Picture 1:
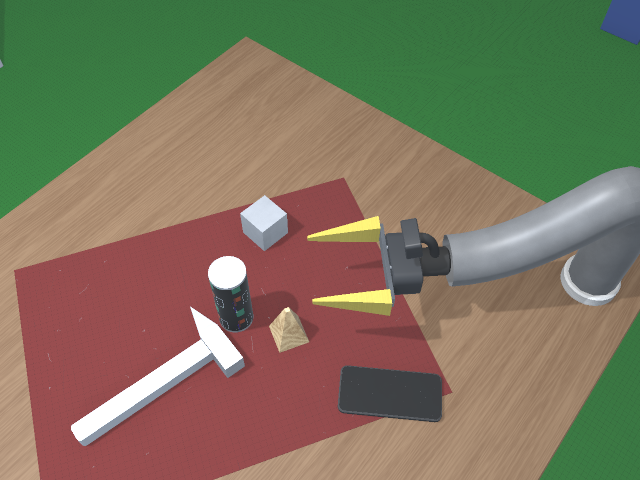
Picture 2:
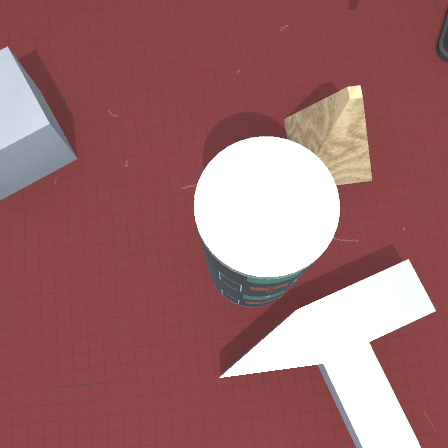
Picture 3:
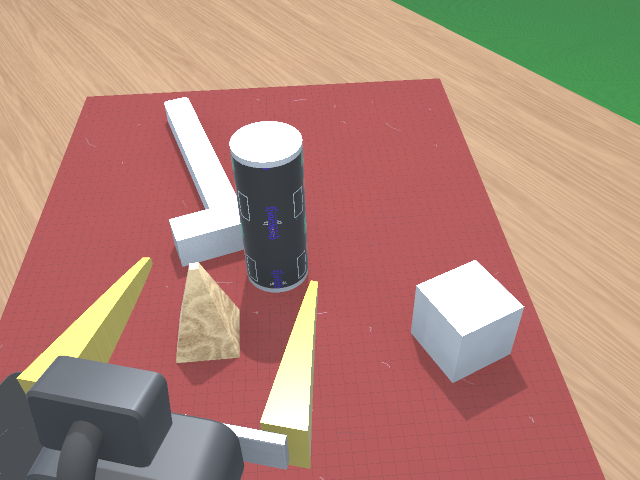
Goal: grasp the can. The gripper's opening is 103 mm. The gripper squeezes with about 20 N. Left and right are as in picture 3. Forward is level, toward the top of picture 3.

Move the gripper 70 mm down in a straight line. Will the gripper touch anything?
No
